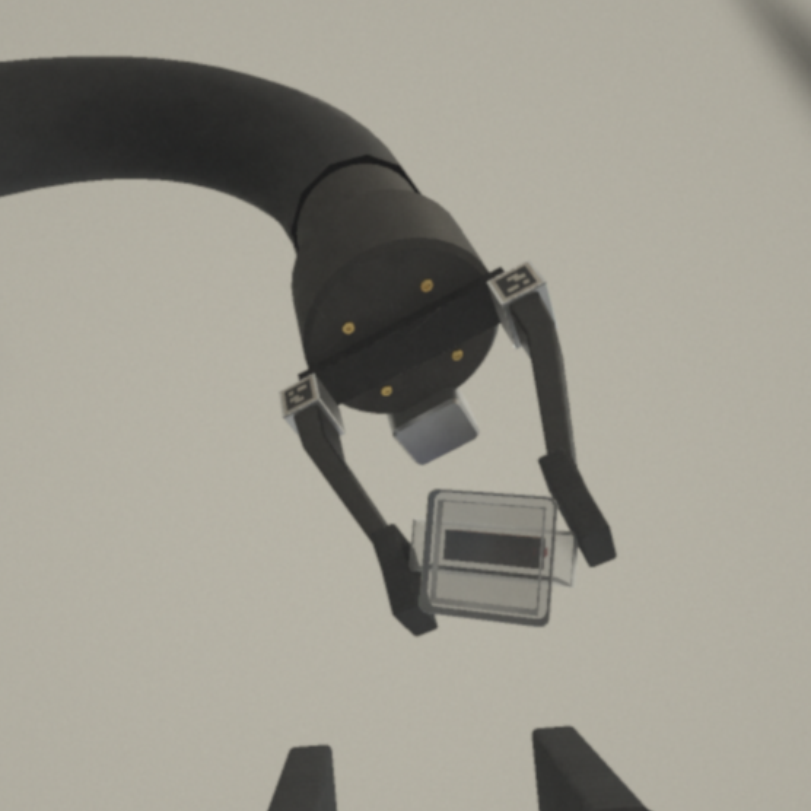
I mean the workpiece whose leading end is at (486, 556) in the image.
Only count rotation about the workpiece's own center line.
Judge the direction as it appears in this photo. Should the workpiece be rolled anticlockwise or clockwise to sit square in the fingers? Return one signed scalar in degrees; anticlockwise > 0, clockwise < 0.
28
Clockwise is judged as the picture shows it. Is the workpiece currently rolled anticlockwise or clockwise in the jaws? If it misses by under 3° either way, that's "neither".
clockwise
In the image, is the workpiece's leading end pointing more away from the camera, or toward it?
toward
